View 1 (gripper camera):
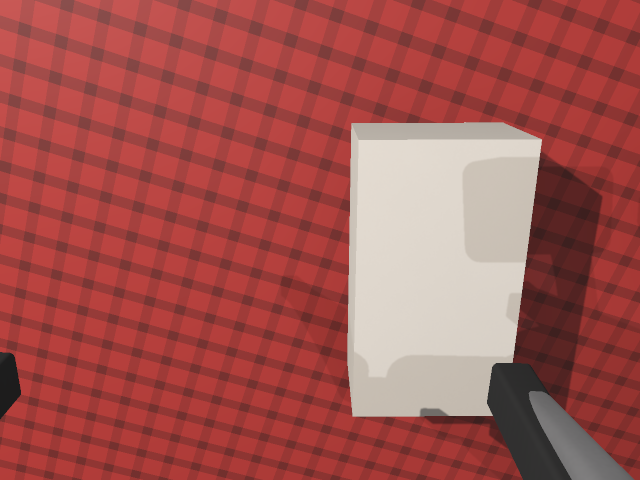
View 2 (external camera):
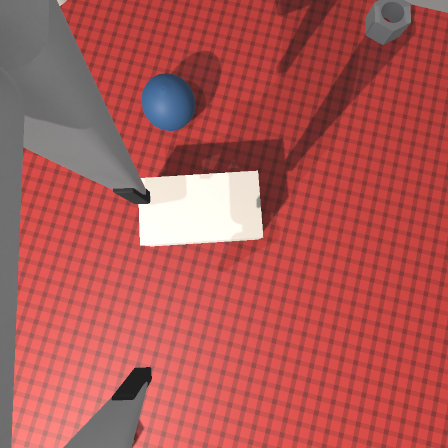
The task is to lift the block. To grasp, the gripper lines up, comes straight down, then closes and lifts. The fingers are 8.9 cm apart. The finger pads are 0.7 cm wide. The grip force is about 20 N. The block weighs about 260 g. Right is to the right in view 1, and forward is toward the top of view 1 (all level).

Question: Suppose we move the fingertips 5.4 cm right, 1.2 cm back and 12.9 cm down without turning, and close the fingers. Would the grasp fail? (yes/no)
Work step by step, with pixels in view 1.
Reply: Open fingertips: (311, 224) and (524, 229)
Their height above the table: 1.1 cm
Way in: clear.
The fingers overlap it by 3.1 cm from their tips.
Width at the pads: 6.2 cm
Once gripped, the pads press on it head-on.
Weight: about 260 g
Center of mass: (428, 268), 1.5 cm horizontally from the middle of where it's gripped
The pads can hold that.
Answer: no

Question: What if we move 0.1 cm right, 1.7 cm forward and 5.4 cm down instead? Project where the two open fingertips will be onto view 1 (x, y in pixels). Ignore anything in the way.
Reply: (111, 206) and (440, 214)

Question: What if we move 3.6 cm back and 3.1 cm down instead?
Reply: (103, 425) and (440, 431)

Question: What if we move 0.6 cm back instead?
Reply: (25, 402) and (485, 411)

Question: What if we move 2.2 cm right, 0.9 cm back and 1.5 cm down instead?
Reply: (161, 370) and (565, 379)
